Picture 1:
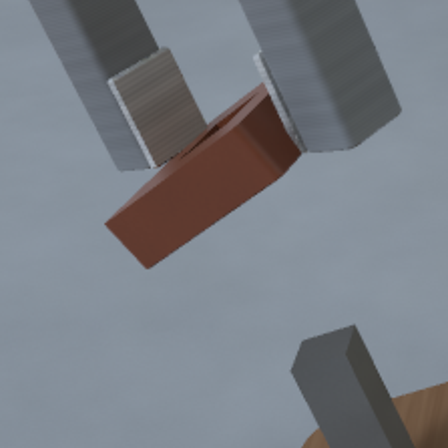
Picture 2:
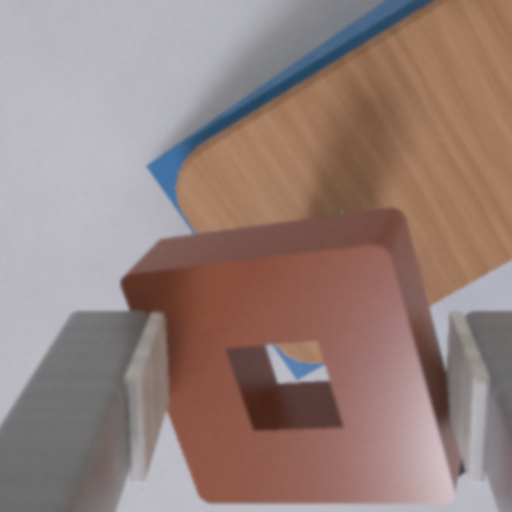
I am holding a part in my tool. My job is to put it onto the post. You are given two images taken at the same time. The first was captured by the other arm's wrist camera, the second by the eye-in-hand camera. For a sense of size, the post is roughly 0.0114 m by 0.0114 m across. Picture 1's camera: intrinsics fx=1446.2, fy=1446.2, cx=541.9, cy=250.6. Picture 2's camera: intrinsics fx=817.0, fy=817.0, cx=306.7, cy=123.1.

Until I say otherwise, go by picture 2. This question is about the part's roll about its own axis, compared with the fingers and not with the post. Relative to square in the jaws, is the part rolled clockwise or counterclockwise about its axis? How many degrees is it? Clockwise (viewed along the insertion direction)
16 deg counterclockwise

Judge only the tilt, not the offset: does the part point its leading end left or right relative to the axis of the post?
Right

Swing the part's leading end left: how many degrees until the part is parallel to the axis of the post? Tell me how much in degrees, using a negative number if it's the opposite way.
18

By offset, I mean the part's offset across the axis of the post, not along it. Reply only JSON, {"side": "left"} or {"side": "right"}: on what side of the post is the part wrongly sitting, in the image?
{"side": "left"}

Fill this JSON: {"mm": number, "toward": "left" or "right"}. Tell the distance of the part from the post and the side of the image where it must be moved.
{"mm": 6, "toward": "right"}

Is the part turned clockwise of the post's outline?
Yes.

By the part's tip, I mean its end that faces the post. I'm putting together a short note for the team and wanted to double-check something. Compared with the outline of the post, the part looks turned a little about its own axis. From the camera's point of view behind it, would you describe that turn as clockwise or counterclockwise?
Clockwise

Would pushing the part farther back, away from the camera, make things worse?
No

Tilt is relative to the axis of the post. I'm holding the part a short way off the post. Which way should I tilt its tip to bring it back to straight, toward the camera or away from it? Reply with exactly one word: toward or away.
away

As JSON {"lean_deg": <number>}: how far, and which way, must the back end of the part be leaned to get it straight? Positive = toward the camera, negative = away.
{"lean_deg": 5}
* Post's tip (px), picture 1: (323, 347)
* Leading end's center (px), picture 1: (262, 170)
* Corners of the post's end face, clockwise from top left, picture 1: (302, 340), (355, 324), (345, 354), (290, 371)
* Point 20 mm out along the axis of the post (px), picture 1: (278, 259)
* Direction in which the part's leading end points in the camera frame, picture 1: [0.62, 0.74, 0.27]
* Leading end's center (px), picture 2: (307, 341)
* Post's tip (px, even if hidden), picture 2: (340, 305)
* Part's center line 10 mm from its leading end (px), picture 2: (287, 381)
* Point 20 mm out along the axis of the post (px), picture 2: (346, 358)
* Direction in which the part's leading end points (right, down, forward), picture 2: [0.29, -0.33, 0.90]
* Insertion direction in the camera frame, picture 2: [-0.01, -0.24, 0.97]
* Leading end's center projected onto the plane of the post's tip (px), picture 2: (304, 256)
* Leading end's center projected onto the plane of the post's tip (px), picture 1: (333, 315)

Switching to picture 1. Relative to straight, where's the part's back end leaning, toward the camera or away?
It's leaning away from the camera.

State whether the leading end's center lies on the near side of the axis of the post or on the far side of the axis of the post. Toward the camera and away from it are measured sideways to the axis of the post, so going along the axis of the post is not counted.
Far side

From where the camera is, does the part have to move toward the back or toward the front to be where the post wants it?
front
